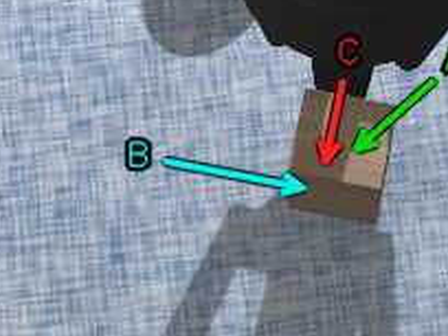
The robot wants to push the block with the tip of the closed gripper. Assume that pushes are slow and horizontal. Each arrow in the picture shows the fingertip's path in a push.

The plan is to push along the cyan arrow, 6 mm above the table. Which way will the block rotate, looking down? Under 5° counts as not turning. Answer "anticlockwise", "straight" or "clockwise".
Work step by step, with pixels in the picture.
The push goes from (166, 161) to (302, 187).
In the picture, it goes mostly right.
The center of mass is at (341, 157). Projected to the push's height, it's at (340, 169).
The push's line passes below the center of mass.
Pushing right, below the center of mass, turns it counterclockwise.
Answer: anticlockwise
